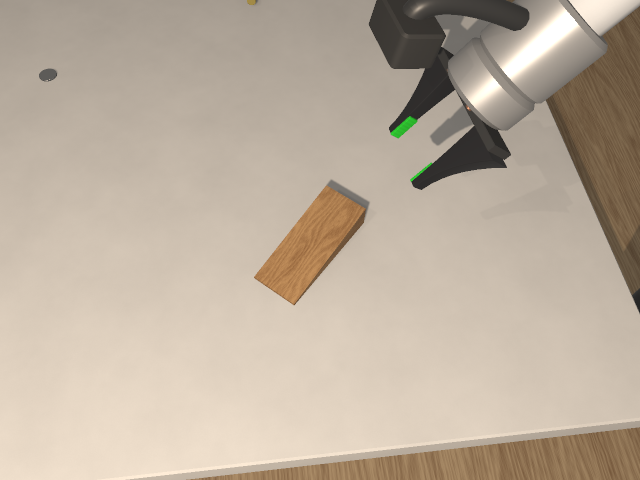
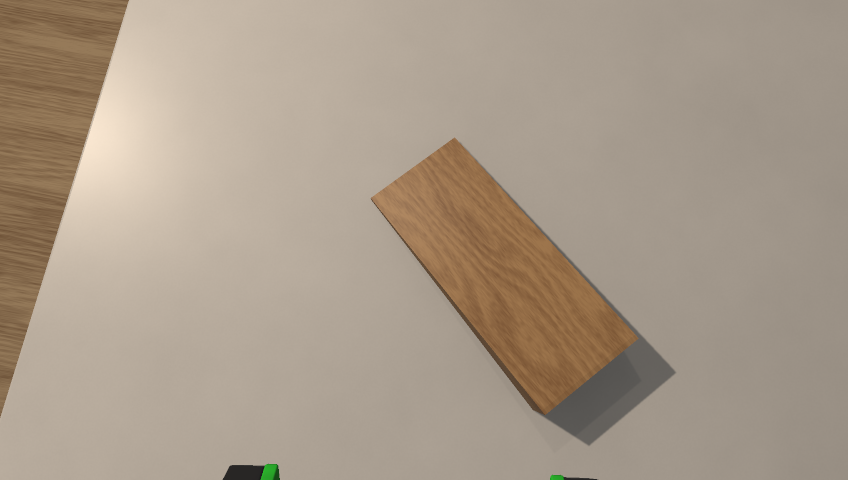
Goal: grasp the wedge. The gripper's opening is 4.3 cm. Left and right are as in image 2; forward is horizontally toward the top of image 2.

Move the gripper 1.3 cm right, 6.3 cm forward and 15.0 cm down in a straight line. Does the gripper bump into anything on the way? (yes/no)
yes
